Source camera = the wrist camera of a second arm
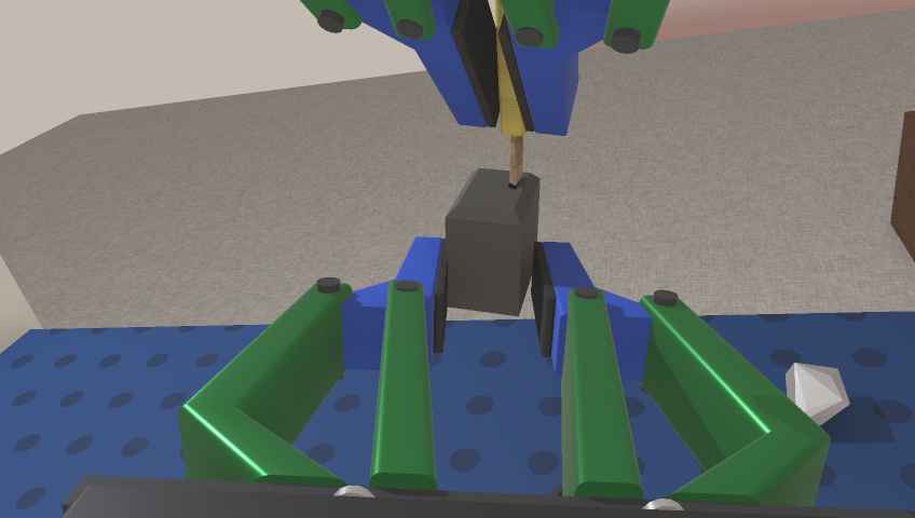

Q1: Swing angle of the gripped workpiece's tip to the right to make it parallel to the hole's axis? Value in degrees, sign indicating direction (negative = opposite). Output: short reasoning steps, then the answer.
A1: Tip at (515, 179)
10 mm back along its center line: (516, 139)
If it were straight, that would be at (516, 138)
The difference has a component of 0.6 px to the left
At about 4.52 px/mm, that's 0.6 / 4.52 = 0.1 mm
Its tail end leans asin(0.1 / 10) = 1° that way, so its tip points to the right
So: -1
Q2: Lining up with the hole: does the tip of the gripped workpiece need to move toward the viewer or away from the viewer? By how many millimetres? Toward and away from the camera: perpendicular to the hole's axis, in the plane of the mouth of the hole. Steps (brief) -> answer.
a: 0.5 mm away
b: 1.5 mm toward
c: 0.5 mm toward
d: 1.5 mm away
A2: Tip at (515, 179), hole at (514, 183)
Gap along the axis ≈ 0.2 mm
Pushed straight in, it lands at (515, 180)
Its miss has a component of 2.7 px away from the viewer
Scale that way ≈ 1.8 px/mm
Offset = 2.7 / 1.8 = 1.5 mm
So: b
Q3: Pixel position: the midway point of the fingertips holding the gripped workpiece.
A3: (517, 102)
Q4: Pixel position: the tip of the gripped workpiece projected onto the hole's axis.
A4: (514, 182)
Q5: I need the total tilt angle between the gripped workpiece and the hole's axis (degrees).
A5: 2 degrees
